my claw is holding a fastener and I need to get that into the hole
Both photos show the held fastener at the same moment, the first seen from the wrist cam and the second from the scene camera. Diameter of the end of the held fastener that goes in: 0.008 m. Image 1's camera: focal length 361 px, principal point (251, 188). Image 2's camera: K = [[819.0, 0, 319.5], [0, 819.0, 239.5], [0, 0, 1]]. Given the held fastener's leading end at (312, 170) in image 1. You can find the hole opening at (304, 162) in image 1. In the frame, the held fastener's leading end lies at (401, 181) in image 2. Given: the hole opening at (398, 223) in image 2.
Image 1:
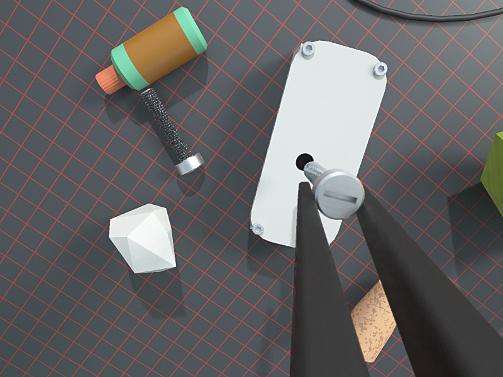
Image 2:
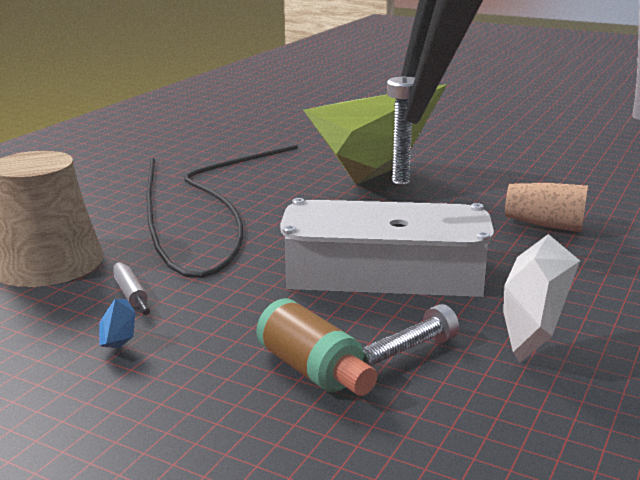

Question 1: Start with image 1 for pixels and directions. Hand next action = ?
It's lined up and straight, so guide it straight in.
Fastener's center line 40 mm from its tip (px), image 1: (334, 191)
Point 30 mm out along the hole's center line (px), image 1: (316, 173)
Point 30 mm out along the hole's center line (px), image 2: (401, 163)
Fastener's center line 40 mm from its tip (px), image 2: (404, 96)
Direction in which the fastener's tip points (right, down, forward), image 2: [0.01, 0.91, 0.42]
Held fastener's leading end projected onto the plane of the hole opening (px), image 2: (399, 223)
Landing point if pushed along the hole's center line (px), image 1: (304, 162)
